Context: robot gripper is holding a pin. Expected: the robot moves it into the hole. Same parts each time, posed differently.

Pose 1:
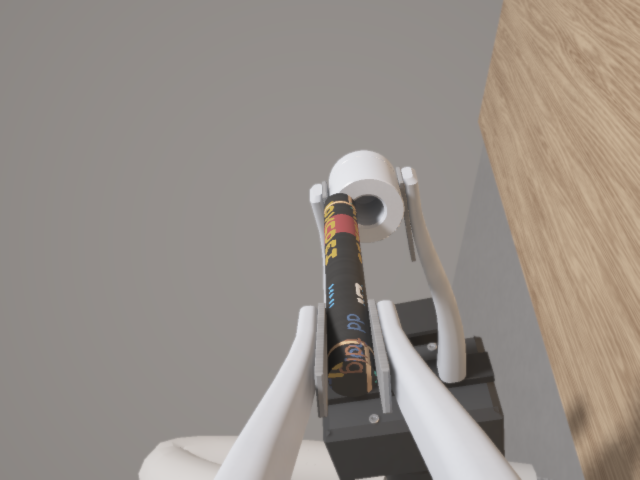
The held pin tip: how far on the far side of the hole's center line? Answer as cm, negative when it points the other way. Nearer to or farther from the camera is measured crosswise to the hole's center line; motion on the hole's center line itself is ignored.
-0.32
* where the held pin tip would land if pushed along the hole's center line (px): [339, 207]
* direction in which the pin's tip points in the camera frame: [-0.01, -0.50, 0.86]

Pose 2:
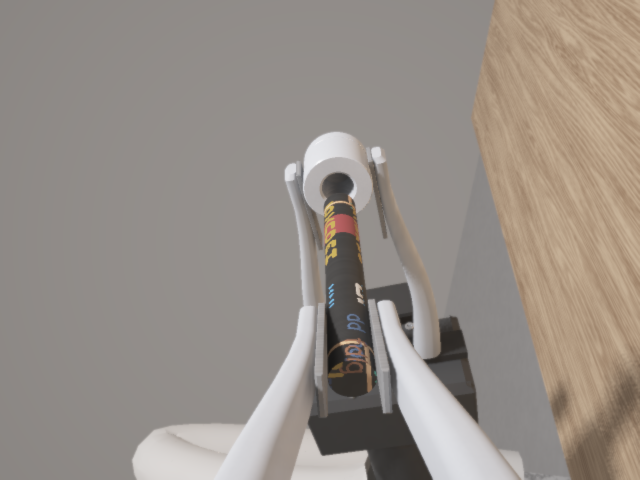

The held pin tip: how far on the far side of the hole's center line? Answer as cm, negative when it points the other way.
0.00
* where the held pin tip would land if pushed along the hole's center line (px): [338, 188]
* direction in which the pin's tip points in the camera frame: [-0.01, -0.50, 0.86]

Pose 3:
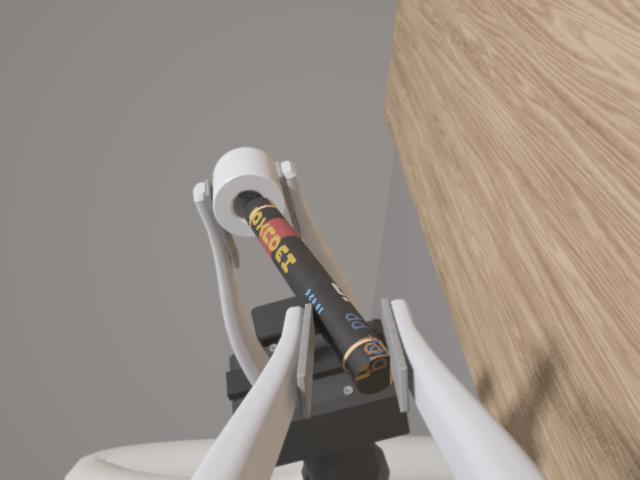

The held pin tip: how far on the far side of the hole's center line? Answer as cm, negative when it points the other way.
-0.41
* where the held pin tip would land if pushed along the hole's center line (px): [257, 195]
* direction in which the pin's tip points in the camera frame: [-0.40, -0.48, 0.78]

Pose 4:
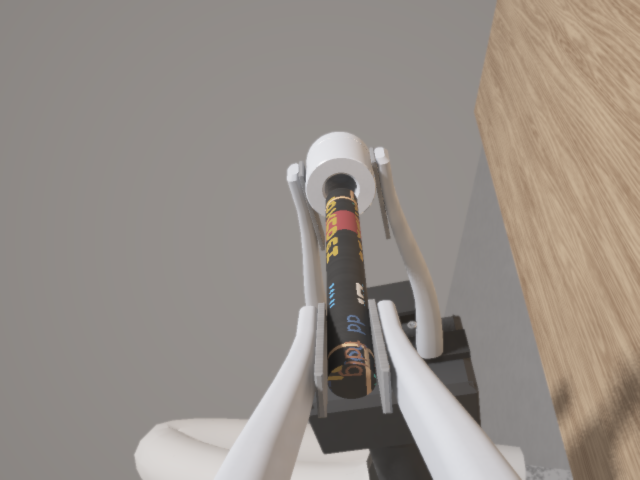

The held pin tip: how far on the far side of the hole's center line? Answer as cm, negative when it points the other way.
-0.16
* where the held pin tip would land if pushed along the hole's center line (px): [340, 185]
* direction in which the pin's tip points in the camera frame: [0.00, -0.53, 0.85]

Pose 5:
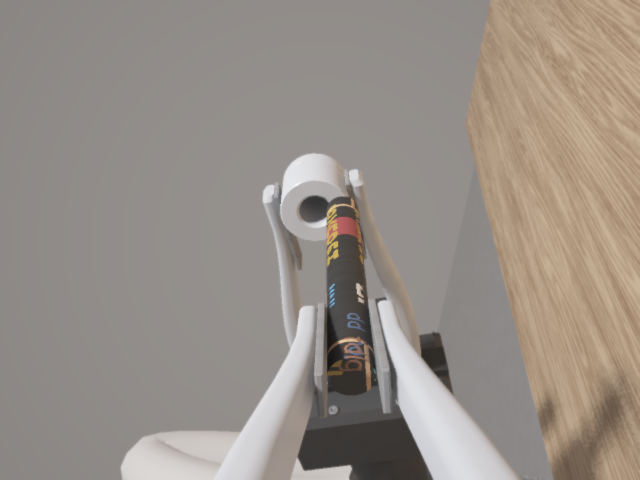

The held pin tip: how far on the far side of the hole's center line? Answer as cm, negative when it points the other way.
-0.58
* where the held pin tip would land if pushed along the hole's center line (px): [341, 196]
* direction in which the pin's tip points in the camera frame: [0.01, -0.48, 0.87]

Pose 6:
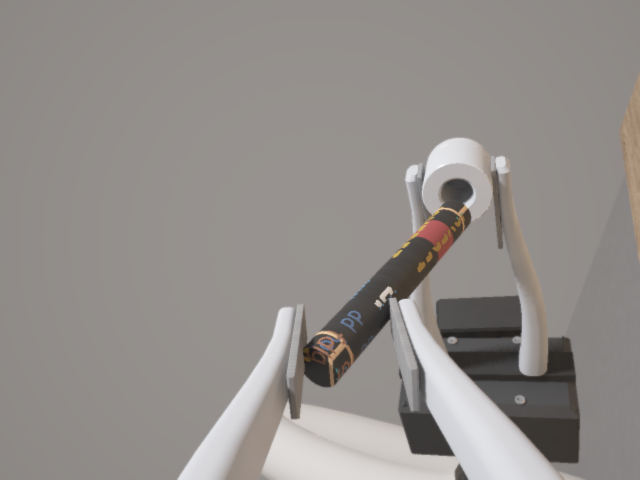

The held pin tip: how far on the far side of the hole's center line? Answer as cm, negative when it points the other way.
-0.49
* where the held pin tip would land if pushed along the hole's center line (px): [457, 182]
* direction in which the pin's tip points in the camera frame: [0.54, -0.44, 0.72]

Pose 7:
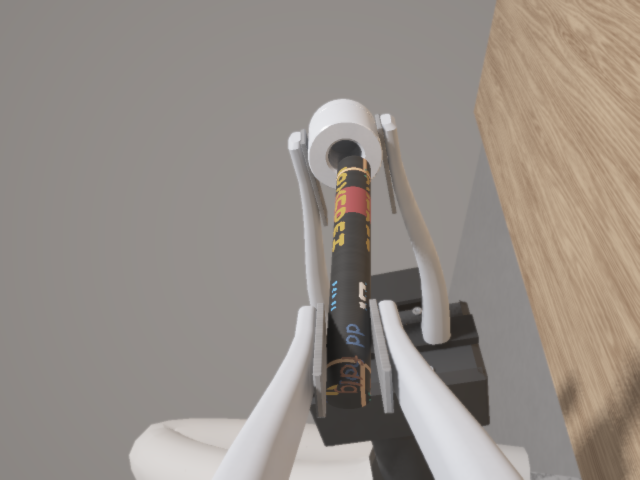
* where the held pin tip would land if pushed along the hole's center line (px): [352, 156]
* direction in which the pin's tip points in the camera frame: [0.06, -0.71, 0.71]
